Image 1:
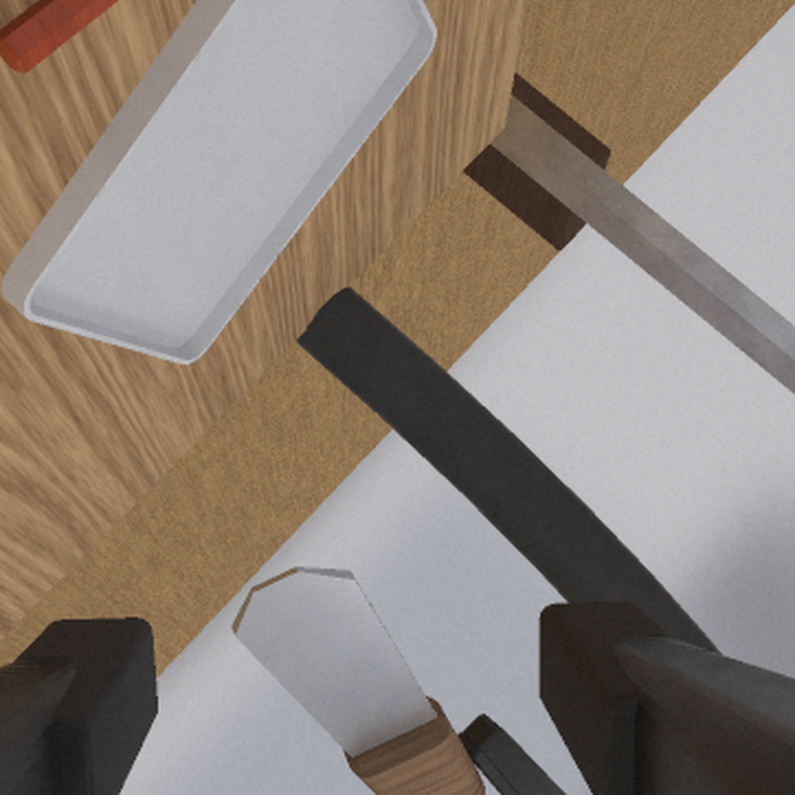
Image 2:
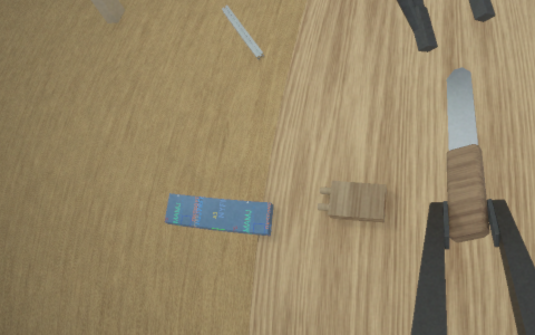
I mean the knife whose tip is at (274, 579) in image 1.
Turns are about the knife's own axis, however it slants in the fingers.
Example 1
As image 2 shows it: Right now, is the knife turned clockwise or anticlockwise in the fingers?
Anticlockwise
